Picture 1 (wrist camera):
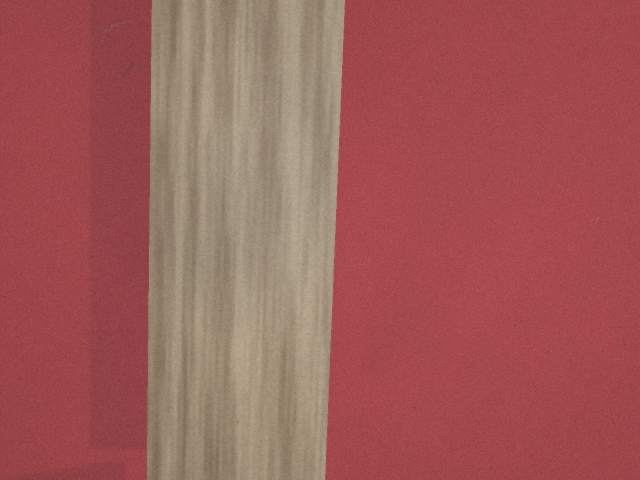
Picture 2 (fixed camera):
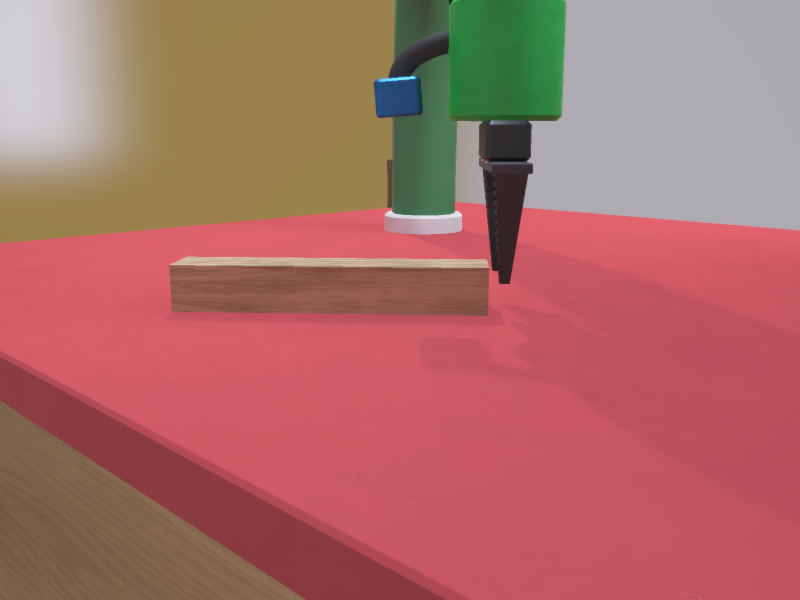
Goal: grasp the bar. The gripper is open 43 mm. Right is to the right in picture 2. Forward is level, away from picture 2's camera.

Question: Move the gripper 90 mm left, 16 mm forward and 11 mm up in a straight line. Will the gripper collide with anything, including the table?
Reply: Yes.
